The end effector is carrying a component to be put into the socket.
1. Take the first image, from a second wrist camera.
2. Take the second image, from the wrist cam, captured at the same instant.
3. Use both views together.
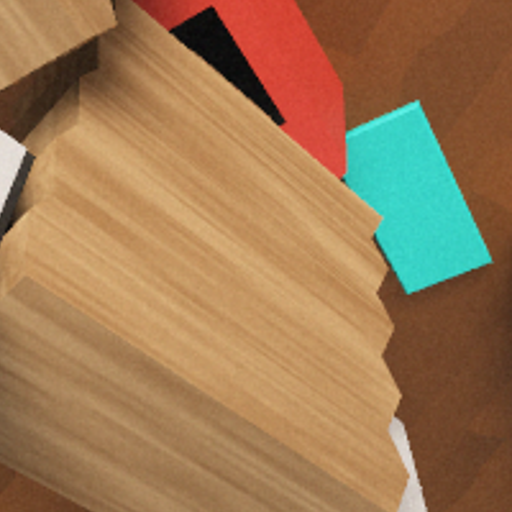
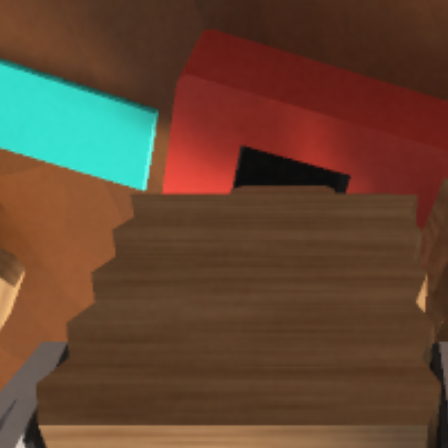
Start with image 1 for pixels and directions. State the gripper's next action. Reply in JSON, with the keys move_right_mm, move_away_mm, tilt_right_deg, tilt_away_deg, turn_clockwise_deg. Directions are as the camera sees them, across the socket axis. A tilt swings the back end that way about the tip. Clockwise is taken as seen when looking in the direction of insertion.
{"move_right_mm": -0.4, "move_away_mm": 0.1, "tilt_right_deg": 0, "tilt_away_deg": 0, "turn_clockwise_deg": 16}
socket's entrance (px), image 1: [215, 85]
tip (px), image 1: [214, 103]
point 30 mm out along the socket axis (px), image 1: [201, 173]
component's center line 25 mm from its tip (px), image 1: [203, 178]
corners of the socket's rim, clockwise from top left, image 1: [139, 46], [212, 5], [286, 122], [217, 157]
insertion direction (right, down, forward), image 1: [0.00, -0.67, 0.74]
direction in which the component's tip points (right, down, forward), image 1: [0.00, -0.67, 0.74]
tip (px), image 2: [285, 205]
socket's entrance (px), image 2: [289, 190]
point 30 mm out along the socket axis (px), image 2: [279, 258]
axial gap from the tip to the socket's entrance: 6.6 mm
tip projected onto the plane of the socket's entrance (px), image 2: [288, 191]
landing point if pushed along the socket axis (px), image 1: [217, 85]
